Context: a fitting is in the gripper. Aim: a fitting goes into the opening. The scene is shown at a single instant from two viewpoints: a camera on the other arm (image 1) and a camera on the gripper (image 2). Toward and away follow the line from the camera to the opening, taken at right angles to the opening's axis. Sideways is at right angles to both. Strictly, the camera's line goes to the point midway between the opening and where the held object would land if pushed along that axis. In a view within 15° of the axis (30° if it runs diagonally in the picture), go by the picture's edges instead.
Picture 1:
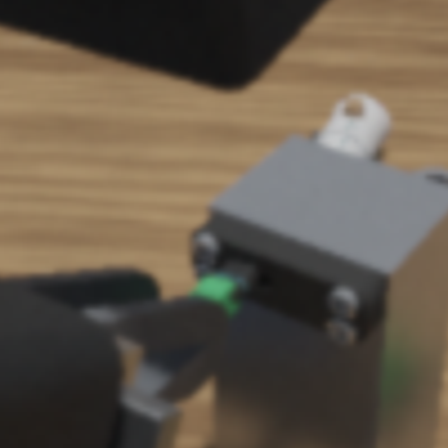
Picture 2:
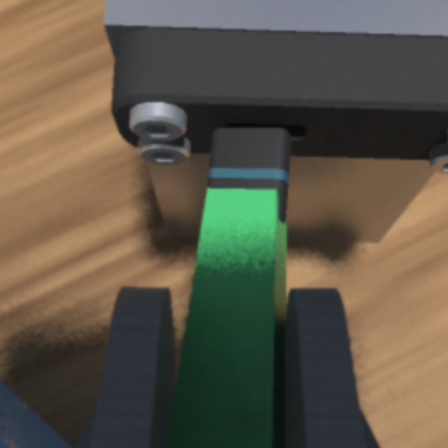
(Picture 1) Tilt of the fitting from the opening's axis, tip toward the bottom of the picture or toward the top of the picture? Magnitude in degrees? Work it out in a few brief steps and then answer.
Tip at (243, 269)
10 mm back along its center line: (216, 297)
If it were straight, that would be at (218, 293)
The difference has a component of 2.3 px toward the bottom of the picture
At about 4.61 px/mm, that's 2.3 / 4.61 = 0.5 mm
Its rear end leans asin(0.5 / 10) = 3° that way, so its tip points toward the top of the picture
Answer: Up, 3 deg
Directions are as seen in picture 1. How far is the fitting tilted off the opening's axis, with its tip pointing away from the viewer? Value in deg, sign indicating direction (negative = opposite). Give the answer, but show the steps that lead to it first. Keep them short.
If it were straight, the fitting would be seen about 49° from end-on
It's seen about 58° from end-on
Its rear end leans 58 - 49 = 9° away from the viewer, so its tip points toward the viewer
Answer: -9
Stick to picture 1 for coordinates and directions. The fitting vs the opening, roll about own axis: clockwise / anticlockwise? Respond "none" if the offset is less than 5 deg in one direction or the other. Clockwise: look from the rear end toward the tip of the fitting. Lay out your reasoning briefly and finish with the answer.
Across its tip, its midline runs from (241, 263) to (246, 275)
Matched to the opening, that would run from (243, 263) to (244, 275)
So it's rolled about 16° anticlockwise
Answer: Anticlockwise
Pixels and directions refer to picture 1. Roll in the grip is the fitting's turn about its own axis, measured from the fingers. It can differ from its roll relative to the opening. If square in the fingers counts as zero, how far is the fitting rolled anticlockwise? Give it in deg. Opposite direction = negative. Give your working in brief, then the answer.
Across its tip, its midline runs from (241, 263) to (246, 275)
Square in the fingers, that would run from (243, 263) to (244, 275)
So it's rolled about 16° anticlockwise
Answer: 16
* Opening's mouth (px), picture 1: (253, 277)
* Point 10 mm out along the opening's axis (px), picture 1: (227, 301)
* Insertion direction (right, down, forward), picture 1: [0.52, -0.46, 0.72]
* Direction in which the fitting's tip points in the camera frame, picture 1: [0.55, -0.57, 0.61]
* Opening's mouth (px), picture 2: (265, 131)
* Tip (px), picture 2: (252, 132)
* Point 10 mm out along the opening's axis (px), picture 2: (264, 213)
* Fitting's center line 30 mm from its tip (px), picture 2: (232, 396)
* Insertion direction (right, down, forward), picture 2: [0.03, -0.98, 0.20]
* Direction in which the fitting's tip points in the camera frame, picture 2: [0.08, -1.00, 0.05]
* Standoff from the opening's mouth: 1.2 mm
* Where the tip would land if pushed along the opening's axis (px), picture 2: (252, 122)
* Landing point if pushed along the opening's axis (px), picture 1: (246, 266)
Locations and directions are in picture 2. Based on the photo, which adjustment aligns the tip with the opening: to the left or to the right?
Right
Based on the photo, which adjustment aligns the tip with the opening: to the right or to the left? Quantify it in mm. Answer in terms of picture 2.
Right, 1.6 mm
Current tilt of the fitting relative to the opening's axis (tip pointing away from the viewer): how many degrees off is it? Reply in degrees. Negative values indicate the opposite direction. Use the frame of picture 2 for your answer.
-9
